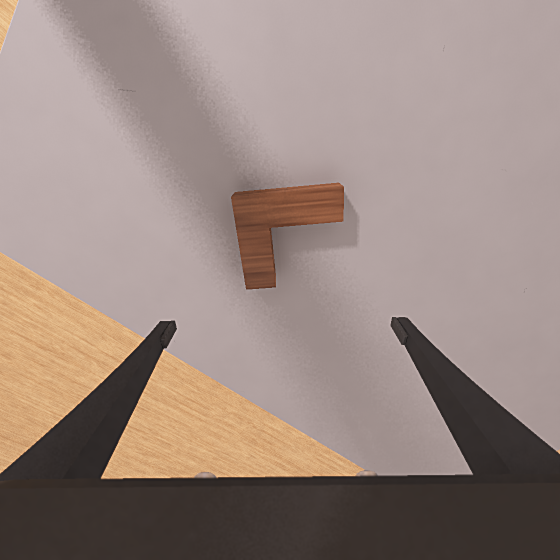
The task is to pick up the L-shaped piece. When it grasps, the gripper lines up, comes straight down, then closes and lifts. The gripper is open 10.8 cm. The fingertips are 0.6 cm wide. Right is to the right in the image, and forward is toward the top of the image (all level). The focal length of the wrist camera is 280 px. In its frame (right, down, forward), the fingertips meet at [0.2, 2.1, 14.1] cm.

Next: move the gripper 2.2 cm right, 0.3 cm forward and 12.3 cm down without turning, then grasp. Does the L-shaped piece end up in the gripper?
No

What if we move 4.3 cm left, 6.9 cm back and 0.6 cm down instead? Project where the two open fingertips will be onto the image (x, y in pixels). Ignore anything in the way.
[129, 406] and [299, 404]

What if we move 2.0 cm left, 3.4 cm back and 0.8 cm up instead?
[144, 384] and [346, 381]

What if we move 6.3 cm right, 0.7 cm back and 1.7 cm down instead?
[297, 316] and [488, 313]

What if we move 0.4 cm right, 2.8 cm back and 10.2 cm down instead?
[225, 280] and [348, 278]

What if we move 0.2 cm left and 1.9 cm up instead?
[157, 349] and [400, 345]

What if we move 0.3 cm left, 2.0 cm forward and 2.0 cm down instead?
[176, 272] and [378, 268]

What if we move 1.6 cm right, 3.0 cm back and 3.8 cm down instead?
[226, 328] and [387, 325]

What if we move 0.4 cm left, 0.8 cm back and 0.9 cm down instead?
[176, 326] and [373, 322]
